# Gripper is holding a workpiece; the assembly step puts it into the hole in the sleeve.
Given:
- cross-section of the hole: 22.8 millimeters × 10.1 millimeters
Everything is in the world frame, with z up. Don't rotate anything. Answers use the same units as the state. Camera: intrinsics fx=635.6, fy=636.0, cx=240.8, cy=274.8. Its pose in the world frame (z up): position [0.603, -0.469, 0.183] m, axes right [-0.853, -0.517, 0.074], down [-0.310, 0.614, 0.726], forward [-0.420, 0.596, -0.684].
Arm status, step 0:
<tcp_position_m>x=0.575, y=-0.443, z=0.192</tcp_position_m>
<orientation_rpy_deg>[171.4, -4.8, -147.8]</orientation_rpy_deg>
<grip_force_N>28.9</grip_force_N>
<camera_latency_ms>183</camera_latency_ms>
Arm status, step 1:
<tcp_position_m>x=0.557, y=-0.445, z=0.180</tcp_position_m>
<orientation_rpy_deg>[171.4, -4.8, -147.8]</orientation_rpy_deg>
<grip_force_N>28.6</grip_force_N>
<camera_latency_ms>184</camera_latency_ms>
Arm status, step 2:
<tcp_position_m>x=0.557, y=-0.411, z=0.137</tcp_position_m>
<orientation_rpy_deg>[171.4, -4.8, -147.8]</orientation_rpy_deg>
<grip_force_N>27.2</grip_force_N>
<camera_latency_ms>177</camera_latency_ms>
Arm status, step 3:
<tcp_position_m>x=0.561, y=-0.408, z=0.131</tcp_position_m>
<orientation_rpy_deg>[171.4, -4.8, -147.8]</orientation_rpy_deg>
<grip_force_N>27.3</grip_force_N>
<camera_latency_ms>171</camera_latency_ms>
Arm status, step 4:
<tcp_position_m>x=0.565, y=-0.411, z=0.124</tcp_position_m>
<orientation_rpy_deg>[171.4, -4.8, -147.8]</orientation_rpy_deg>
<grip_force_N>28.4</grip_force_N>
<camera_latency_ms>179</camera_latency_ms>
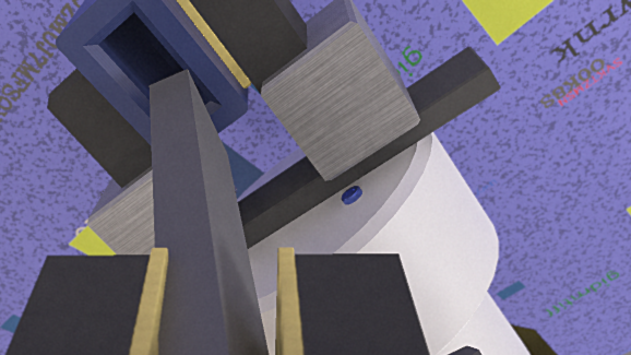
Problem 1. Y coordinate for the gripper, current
-0.411 m
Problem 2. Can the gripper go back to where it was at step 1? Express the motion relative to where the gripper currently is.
x=-0.008, y=-0.034, z=0.056
